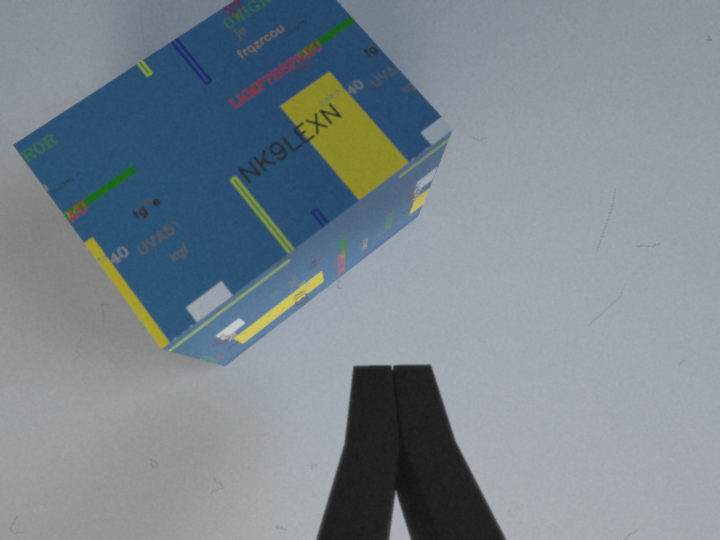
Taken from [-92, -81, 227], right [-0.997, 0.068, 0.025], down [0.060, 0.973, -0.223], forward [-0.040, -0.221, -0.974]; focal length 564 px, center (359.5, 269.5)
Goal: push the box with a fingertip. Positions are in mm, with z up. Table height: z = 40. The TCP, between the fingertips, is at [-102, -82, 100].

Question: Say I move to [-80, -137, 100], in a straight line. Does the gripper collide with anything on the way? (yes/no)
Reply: yes

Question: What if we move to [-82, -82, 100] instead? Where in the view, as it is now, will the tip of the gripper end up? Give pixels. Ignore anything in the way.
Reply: [297, 400]

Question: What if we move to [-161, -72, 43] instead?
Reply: [561, 415]

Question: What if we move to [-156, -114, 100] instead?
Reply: [604, 240]

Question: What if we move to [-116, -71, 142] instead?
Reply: [517, 461]

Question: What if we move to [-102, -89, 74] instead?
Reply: [380, 366]

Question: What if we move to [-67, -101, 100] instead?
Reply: [226, 317]

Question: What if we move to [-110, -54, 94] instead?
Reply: [435, 522]

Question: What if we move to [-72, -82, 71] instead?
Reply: [268, 402]
